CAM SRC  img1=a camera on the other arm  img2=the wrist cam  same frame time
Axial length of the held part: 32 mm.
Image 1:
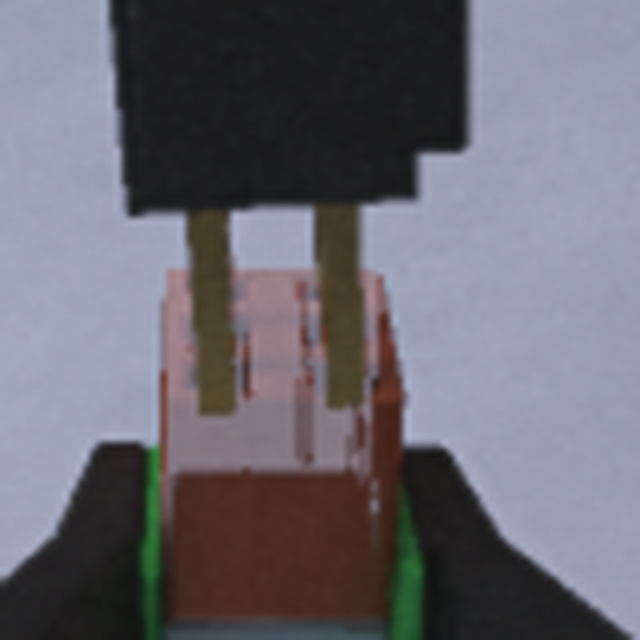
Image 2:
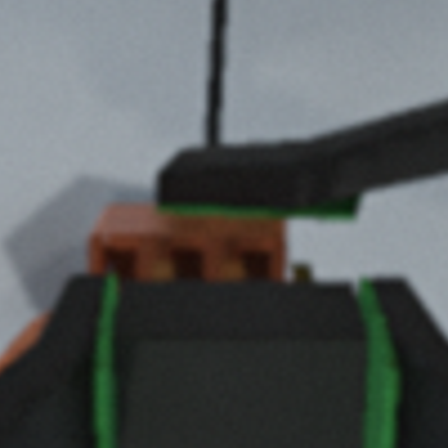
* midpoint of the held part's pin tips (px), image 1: (278, 344)
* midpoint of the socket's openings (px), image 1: (278, 330)
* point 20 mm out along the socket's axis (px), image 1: (287, 46)
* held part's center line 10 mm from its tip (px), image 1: (271, 205)
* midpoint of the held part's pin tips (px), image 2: (231, 304)
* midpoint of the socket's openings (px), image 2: (186, 298)
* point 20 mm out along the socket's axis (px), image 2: (173, 350)
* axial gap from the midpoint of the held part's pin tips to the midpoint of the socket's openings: 1.2 mm
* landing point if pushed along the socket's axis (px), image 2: (231, 301)
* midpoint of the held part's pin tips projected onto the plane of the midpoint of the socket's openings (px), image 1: (278, 361)
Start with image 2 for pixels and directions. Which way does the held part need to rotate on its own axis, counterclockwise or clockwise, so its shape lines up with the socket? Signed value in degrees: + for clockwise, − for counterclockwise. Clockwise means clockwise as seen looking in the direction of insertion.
0
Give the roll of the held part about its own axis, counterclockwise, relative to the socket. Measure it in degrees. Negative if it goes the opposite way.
0
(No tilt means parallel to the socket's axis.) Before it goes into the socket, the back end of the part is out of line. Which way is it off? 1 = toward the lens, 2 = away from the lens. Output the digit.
2
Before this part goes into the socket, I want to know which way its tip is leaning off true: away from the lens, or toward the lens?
Toward the lens
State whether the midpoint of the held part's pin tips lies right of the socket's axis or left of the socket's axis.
right
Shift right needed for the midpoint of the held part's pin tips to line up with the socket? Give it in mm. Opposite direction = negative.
-5.3
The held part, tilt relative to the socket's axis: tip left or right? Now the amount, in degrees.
left, 5°
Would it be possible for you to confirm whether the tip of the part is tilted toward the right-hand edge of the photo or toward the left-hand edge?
It is tilted toward the left-hand edge.
